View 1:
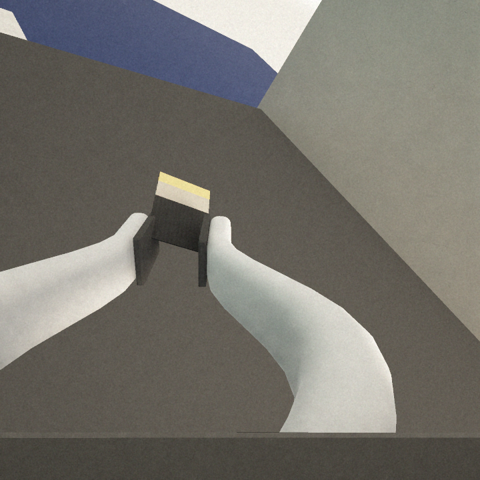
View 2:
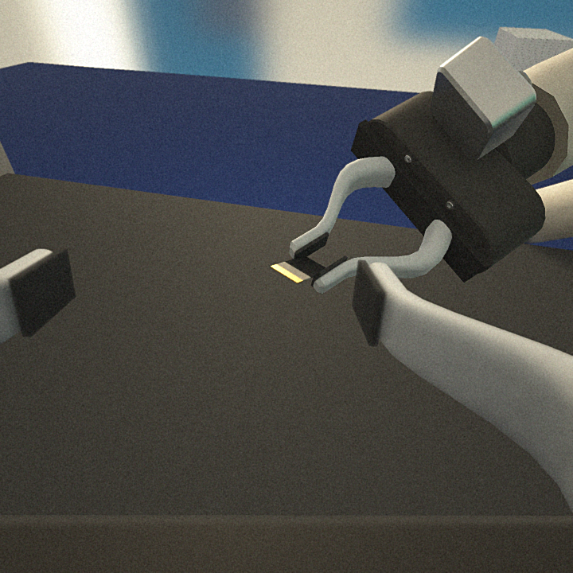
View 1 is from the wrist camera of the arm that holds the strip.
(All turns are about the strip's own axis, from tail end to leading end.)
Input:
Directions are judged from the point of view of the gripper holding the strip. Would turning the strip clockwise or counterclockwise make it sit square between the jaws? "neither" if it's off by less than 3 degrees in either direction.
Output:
Counterclockwise

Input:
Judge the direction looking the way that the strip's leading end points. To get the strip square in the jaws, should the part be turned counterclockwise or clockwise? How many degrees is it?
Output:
27 degrees counterclockwise
